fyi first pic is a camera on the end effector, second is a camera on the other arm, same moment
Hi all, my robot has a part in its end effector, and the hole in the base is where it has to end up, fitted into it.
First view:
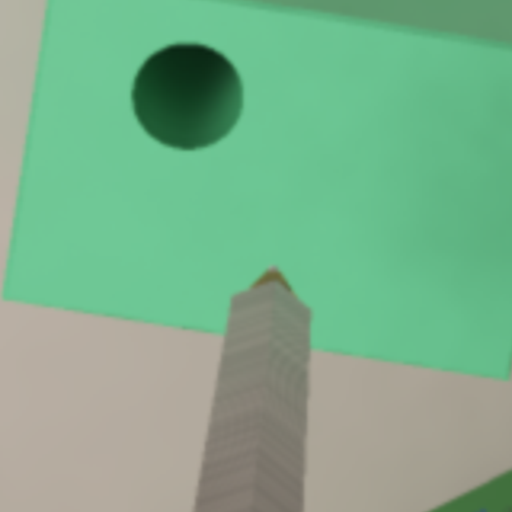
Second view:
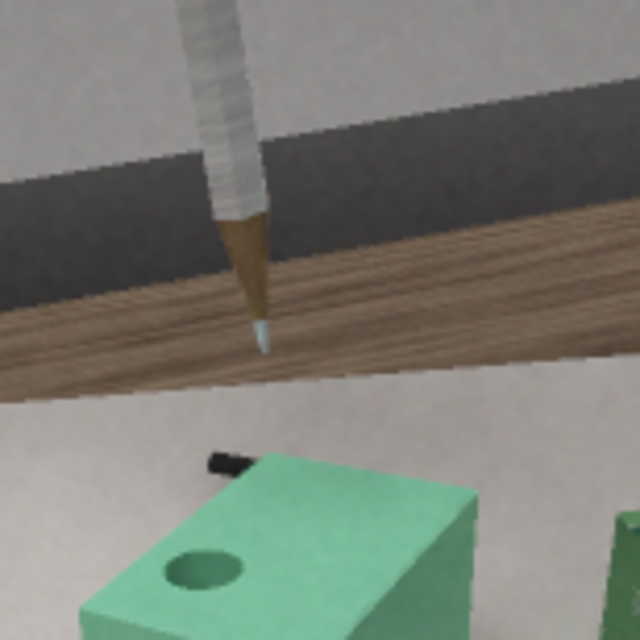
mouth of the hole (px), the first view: [187, 96]
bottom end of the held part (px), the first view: [273, 269]
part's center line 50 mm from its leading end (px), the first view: [257, 413]
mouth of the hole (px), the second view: [203, 569]
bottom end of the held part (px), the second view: [265, 351]
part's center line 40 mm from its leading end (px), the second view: [219, 79]
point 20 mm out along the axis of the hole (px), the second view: [195, 461]
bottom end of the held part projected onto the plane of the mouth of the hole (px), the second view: [272, 548]
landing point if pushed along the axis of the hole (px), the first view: [268, 166]
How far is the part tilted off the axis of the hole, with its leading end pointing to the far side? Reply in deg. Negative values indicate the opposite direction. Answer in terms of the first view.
7
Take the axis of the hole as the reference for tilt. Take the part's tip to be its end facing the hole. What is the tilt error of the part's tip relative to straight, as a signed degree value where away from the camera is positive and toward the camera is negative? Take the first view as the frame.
+7°
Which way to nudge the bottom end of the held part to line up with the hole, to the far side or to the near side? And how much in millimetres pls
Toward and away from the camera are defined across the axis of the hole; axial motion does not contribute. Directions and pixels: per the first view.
near side, 9 mm
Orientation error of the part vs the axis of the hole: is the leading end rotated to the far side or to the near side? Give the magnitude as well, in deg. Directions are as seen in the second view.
0°
